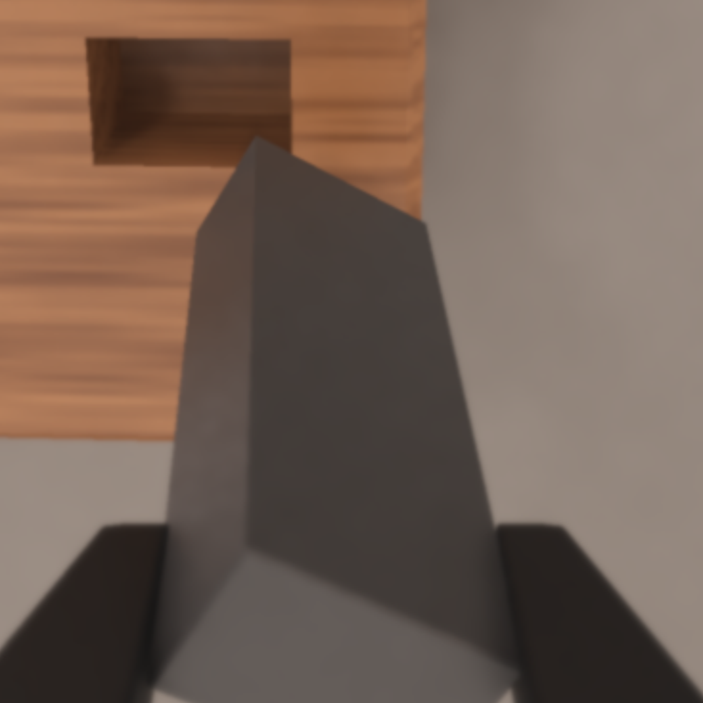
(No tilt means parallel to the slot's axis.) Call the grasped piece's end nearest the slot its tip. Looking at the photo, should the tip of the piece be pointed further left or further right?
It should be pointed further right.

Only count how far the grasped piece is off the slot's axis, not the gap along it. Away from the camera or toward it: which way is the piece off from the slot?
away

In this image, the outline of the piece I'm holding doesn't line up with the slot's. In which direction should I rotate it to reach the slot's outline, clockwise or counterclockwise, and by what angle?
Counterclockwise, 31°.

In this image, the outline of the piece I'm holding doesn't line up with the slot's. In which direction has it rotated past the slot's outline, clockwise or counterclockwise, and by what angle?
Clockwise, 31°.

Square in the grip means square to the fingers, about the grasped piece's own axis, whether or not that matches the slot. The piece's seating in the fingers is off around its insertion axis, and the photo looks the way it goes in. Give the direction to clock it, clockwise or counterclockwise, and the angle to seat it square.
counterclockwise, 31°

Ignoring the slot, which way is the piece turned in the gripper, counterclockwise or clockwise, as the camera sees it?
It's turned clockwise in the gripper.

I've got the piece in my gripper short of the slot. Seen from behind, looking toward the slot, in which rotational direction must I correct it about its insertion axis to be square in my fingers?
Counter-clockwise

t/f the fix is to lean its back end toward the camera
true

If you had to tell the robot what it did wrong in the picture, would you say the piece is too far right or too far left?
I'd say it's too far right.
